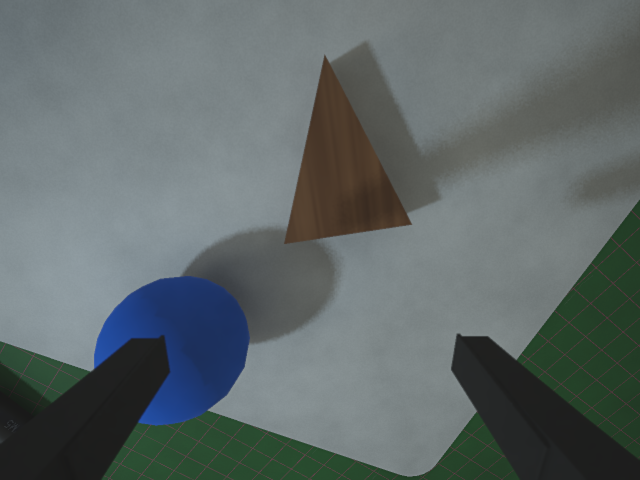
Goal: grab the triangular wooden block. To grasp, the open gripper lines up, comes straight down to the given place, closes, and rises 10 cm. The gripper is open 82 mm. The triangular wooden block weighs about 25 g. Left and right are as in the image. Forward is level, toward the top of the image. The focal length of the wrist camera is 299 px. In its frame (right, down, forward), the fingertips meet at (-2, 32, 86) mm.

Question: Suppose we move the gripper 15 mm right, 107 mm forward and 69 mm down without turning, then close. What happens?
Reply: The fingers miss it, and close on air.

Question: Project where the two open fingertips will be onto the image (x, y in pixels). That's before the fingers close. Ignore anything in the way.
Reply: (246, 15) and (447, 19)

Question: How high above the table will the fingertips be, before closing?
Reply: 8 mm

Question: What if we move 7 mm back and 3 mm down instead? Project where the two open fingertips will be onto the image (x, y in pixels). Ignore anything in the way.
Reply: (175, 366) and (445, 364)

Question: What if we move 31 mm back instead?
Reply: (182, 437) and (440, 434)

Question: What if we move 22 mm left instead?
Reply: (88, 354) and (377, 352)
